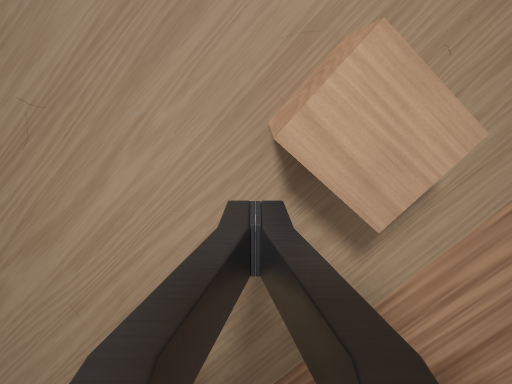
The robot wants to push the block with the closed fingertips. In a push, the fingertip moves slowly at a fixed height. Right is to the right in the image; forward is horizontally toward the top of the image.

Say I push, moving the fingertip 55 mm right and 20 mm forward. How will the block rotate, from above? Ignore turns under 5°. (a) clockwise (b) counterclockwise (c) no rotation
b
